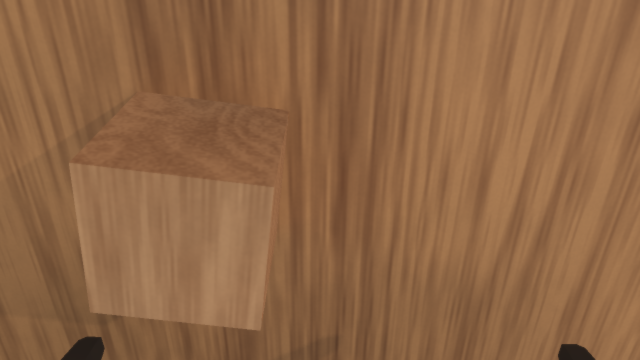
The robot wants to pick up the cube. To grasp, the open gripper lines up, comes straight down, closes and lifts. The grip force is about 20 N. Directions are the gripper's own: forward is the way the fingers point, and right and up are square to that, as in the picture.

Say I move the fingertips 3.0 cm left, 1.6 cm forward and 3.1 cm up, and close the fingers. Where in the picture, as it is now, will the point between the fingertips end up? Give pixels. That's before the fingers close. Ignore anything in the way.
[190, 185]

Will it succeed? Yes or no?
Yes
